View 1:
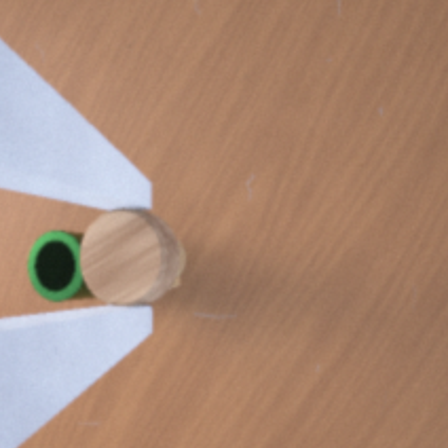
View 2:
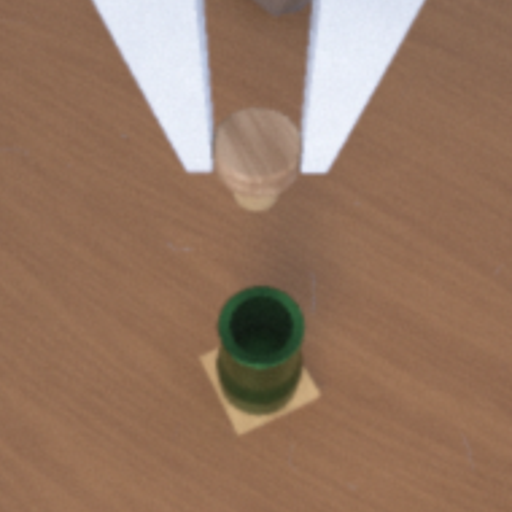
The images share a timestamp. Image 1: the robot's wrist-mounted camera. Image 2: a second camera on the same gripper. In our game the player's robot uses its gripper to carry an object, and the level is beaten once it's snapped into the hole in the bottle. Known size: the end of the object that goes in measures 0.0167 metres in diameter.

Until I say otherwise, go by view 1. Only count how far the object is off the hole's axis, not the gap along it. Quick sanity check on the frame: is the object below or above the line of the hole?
Above
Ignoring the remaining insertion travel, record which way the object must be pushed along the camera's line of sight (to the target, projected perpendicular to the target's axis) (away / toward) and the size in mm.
Away, 39.7 mm
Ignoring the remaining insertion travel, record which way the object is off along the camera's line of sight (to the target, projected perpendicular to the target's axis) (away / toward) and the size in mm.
Toward, 39.7 mm
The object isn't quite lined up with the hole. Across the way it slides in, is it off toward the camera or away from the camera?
toward
